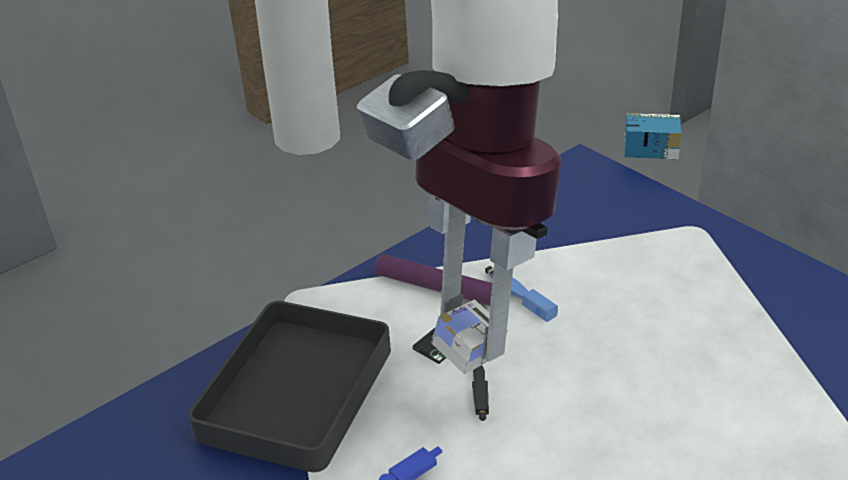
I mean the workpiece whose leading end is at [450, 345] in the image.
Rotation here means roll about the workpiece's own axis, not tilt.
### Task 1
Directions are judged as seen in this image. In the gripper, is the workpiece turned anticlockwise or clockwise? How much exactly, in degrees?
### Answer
12 degrees clockwise

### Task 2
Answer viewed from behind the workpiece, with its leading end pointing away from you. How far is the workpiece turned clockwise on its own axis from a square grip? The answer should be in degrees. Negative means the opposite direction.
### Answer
-12
